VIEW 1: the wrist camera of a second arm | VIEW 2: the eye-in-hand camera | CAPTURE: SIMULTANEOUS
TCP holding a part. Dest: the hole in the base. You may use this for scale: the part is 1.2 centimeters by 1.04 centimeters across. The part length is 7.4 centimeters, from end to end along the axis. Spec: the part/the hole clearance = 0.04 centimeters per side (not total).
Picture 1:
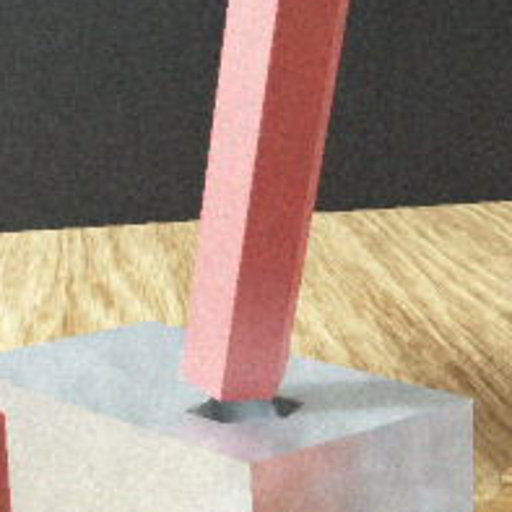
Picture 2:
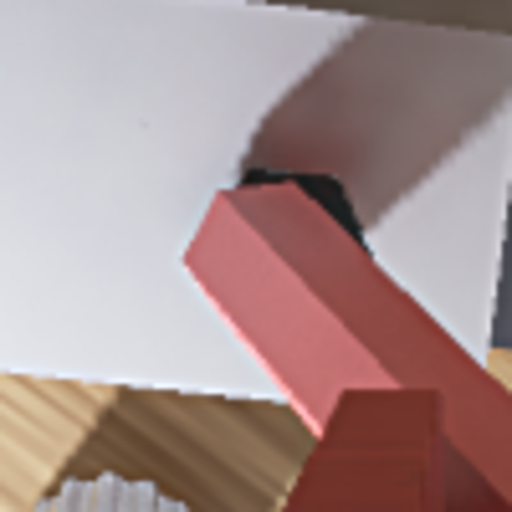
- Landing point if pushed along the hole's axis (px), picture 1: (235, 402)
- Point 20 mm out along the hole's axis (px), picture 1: (236, 221)
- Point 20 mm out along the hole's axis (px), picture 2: (281, 323)
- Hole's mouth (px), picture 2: (287, 245)

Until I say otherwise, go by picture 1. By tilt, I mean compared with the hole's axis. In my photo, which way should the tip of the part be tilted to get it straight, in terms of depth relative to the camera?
Toward the camera

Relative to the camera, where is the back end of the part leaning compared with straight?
Toward the camera
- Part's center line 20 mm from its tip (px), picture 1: (259, 205)
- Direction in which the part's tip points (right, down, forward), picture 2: [-0.40, -0.40, 0.82]
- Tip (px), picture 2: (258, 251)
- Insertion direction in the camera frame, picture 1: [0.04, 0.94, 0.33]
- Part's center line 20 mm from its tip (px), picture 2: (339, 339)

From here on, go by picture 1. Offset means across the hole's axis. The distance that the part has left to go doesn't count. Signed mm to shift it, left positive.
-1 mm

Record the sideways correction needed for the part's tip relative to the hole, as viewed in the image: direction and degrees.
Right, 10.5°

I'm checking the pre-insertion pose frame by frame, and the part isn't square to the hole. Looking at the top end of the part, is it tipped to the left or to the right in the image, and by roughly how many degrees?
To the right, about 10.5°

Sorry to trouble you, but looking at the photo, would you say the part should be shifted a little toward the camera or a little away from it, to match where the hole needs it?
toward

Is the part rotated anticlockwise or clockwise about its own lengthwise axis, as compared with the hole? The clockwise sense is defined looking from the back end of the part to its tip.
Anticlockwise

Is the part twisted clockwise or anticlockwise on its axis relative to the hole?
Anticlockwise
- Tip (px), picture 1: (233, 376)
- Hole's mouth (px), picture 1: (246, 406)
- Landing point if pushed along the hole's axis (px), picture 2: (259, 241)
